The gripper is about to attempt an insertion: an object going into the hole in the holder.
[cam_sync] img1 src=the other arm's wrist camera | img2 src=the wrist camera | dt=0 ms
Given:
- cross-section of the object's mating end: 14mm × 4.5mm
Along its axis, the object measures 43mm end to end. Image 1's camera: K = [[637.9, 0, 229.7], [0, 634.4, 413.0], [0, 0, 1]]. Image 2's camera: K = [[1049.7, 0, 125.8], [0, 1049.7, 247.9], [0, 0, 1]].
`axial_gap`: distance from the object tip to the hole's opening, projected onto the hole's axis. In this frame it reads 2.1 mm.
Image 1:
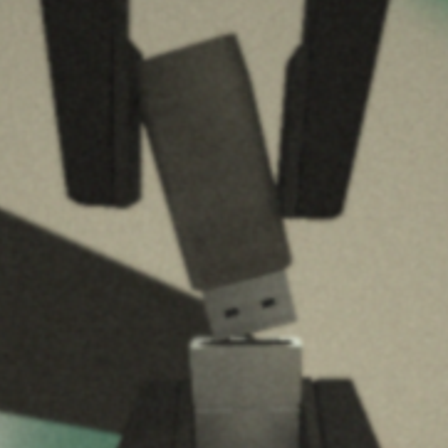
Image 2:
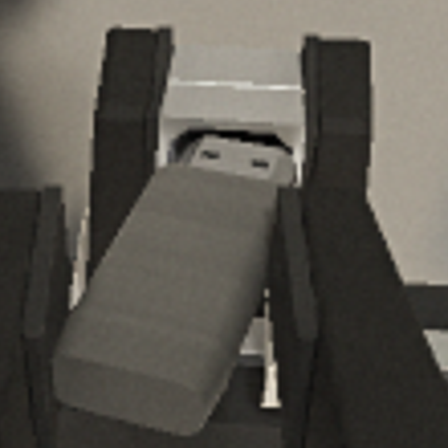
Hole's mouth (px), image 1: (246, 342)
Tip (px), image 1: (255, 329)
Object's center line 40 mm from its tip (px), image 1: (189, 72)
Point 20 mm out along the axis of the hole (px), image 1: (244, 219)
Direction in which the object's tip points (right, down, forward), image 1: [0.26, 0.90, 0.35]
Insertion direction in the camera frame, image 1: [0.02, 0.96, 0.28]
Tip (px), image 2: (243, 156)
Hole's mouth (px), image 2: (229, 152)
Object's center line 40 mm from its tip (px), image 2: (134, 374)
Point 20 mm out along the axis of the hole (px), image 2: (224, 238)
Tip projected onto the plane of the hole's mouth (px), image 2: (243, 148)
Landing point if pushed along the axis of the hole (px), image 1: (256, 341)

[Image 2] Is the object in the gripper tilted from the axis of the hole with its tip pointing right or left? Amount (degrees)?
Right, 14°

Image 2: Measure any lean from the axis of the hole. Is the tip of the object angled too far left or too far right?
Too far right

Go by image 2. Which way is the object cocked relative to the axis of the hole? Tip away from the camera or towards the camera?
Towards

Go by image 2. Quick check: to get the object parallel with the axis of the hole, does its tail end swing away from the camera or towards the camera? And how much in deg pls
Towards, 5°

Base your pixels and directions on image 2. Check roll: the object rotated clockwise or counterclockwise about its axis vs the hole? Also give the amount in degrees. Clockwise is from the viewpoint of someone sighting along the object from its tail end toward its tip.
Counterclockwise, 1°
